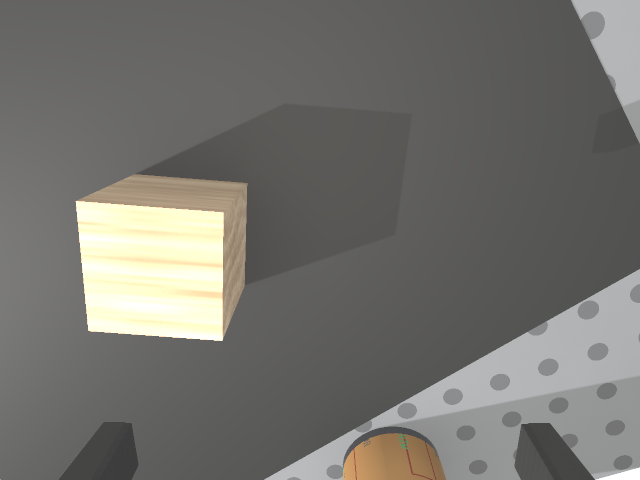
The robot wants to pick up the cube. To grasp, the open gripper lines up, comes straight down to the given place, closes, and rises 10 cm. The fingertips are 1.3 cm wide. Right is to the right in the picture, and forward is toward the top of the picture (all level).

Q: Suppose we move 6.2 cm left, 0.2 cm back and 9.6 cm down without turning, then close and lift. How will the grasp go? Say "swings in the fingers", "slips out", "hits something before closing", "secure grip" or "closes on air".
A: secure grip
